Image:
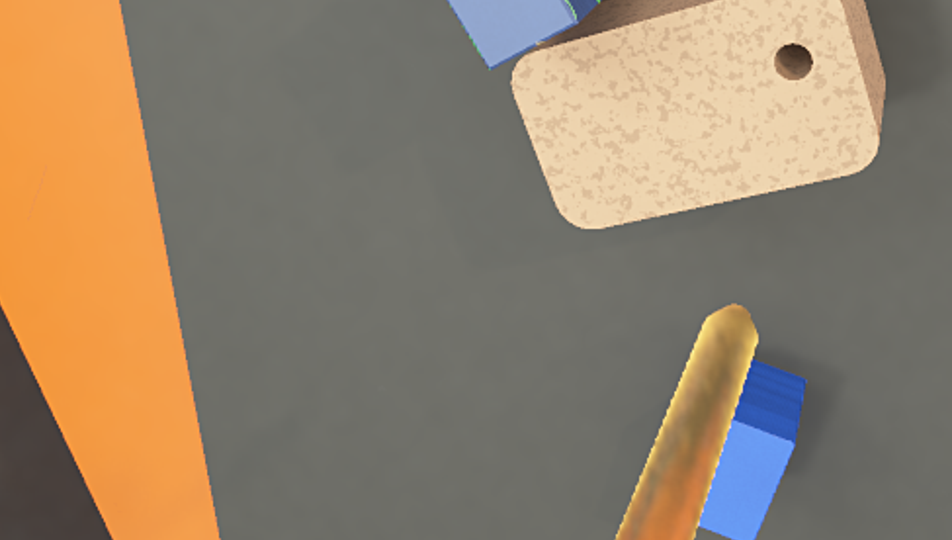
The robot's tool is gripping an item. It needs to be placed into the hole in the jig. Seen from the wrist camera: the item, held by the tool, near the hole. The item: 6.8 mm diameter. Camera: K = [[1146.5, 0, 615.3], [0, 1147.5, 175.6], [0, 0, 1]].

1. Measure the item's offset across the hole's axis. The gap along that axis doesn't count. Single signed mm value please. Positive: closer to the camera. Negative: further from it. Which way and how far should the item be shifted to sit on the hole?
4.5

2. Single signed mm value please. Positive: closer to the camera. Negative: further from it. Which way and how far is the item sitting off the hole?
-4.5

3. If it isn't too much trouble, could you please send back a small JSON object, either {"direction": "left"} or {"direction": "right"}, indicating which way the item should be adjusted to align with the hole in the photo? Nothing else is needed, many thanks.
{"direction": "left"}

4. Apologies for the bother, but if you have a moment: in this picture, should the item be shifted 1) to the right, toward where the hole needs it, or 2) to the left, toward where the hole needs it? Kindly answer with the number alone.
2

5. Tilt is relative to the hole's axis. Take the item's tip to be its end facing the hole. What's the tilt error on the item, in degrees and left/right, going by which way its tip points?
2° right

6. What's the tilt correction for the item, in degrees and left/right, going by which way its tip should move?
2° left

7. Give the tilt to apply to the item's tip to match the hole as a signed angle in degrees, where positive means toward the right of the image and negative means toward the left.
-2°

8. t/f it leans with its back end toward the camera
false

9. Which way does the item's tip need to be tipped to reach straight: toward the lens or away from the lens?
Away from the lens, by 2°.
